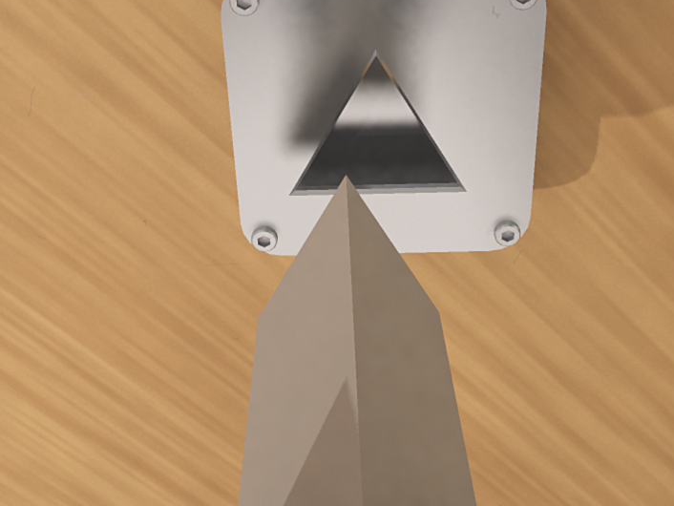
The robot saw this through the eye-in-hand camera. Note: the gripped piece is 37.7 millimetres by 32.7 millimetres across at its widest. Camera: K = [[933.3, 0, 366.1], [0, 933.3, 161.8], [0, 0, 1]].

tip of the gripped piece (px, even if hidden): (347, 267)
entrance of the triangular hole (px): (377, 148)
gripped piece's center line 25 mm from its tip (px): (351, 342)
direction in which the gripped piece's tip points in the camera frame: [-0.04, -0.44, 0.90]

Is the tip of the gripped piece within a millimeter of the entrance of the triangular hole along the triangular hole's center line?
no
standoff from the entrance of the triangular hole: 34.4 mm
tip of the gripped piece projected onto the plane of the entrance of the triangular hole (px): (348, 183)
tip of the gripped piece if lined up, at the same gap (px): (381, 228)

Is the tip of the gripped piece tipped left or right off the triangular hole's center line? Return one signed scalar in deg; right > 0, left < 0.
-2

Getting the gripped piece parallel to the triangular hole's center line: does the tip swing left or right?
right

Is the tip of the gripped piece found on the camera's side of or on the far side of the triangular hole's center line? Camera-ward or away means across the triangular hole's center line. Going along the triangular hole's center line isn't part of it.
far side

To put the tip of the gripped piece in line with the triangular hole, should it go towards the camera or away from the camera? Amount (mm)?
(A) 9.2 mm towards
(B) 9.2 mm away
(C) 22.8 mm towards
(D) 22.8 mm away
A

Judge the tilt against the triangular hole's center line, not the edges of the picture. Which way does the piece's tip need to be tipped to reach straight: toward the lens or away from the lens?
Toward the lens, by 3°.

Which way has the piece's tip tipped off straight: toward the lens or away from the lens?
Away from the lens, by 3°.
